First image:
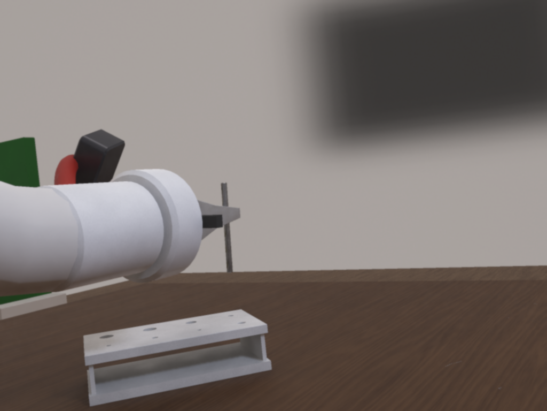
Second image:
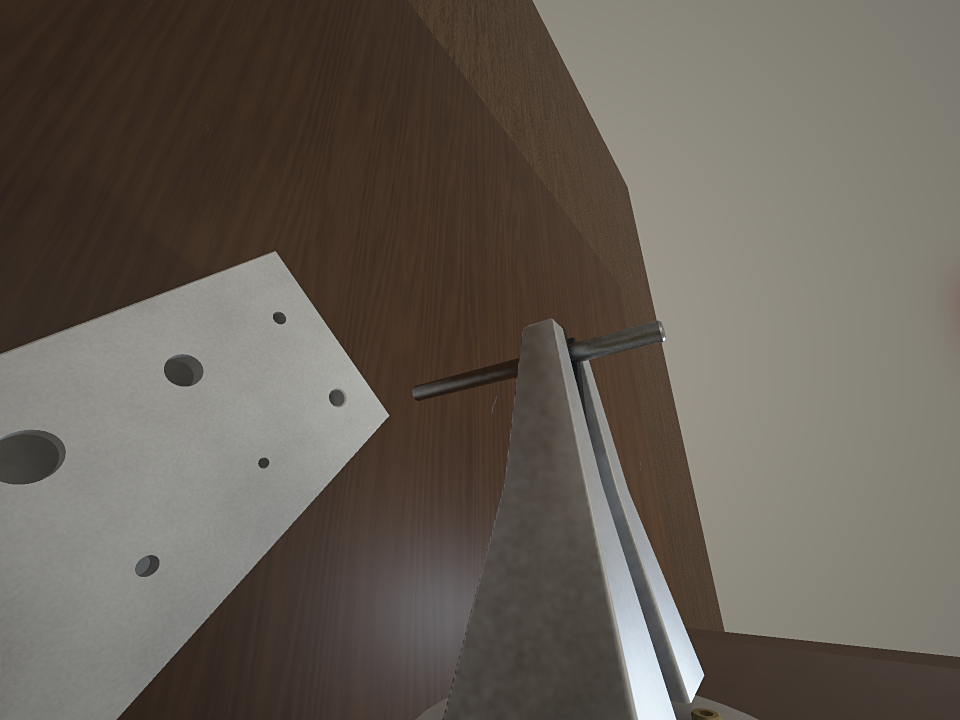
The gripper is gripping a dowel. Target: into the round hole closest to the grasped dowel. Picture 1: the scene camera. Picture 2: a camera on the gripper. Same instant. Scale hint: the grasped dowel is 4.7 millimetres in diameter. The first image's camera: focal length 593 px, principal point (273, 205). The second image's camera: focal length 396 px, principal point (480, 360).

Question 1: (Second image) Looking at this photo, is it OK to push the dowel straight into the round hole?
No. Swing the dowel's back end 2.3 degrees toward the viewer, pivoting on its tip. Shift the dowel 6.4 mm toward the top of the picture and 3.8 mm away from the viewer. Then push it straight in.
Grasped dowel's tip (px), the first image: (229, 272)
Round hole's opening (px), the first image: (241, 322)
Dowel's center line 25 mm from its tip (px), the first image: (227, 240)
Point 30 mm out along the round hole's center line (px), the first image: (237, 284)
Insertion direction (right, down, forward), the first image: [0.10, 0.99, 0.02]
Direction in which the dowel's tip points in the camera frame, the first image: [0.06, 1.00, 0.05]
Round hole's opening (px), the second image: (337, 397)
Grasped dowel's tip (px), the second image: (416, 393)
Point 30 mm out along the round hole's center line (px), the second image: (394, 378)
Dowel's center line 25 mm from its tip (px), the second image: (486, 375)
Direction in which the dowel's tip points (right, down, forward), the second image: [-0.83, 0.23, 0.51]
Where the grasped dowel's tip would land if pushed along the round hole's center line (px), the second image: (334, 417)
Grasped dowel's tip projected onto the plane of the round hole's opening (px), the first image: (235, 324)
